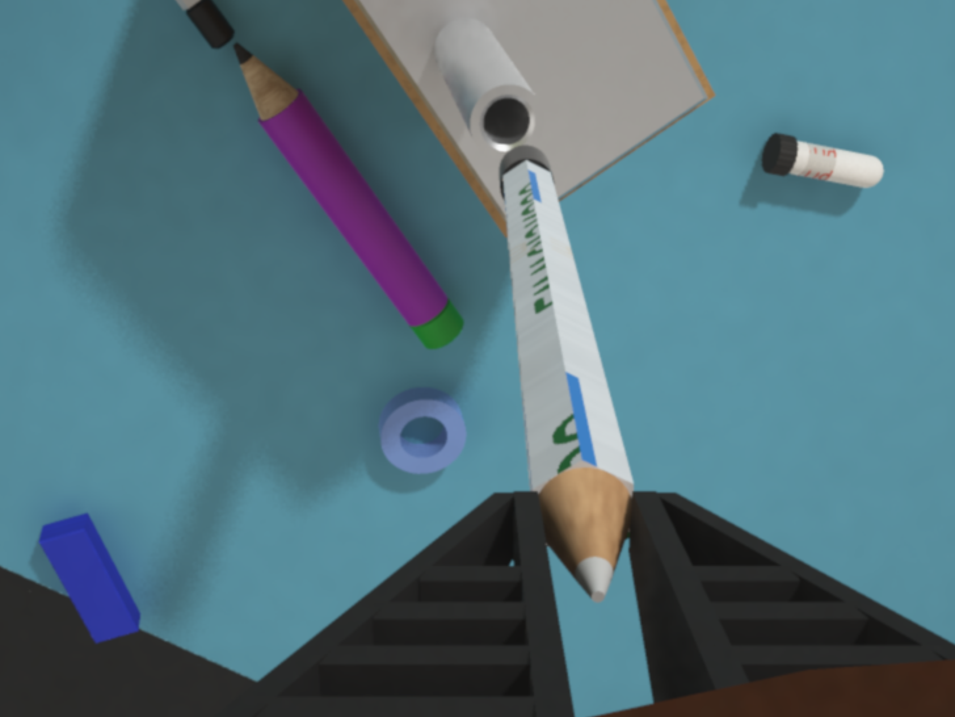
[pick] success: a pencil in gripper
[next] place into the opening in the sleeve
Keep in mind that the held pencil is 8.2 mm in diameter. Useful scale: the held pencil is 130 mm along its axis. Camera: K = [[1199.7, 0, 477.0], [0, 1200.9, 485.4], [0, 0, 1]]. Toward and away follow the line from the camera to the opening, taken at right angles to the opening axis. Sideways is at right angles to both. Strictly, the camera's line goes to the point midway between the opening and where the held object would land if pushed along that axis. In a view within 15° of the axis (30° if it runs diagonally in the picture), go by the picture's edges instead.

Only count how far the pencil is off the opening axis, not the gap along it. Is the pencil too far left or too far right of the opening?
left
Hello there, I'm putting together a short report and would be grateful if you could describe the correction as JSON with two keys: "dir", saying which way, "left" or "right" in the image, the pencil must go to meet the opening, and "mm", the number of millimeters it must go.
{"dir": "right", "mm": 1.4}
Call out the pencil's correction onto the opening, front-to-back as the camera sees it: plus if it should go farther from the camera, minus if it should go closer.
+2.3 mm
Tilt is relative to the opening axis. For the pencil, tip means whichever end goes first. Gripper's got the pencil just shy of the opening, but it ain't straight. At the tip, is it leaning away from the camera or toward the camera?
Away
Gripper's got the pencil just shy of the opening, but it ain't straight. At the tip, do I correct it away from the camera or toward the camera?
Toward
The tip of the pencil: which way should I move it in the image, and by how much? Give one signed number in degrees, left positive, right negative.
4°
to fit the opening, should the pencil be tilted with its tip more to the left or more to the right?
left
